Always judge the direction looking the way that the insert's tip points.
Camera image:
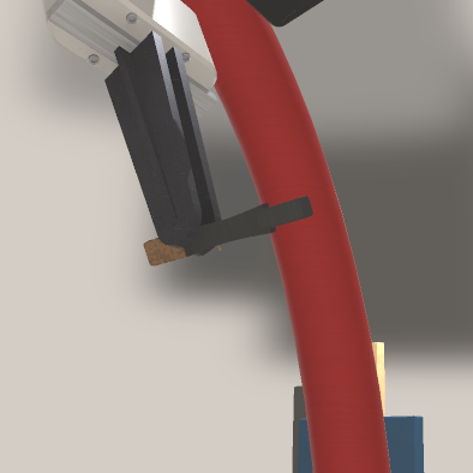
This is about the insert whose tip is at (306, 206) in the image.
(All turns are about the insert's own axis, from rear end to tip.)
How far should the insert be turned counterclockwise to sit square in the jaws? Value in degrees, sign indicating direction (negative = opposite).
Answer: 28.5
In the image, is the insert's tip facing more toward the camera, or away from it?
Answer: toward
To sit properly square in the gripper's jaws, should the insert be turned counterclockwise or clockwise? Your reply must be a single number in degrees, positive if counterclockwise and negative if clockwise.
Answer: 28.5
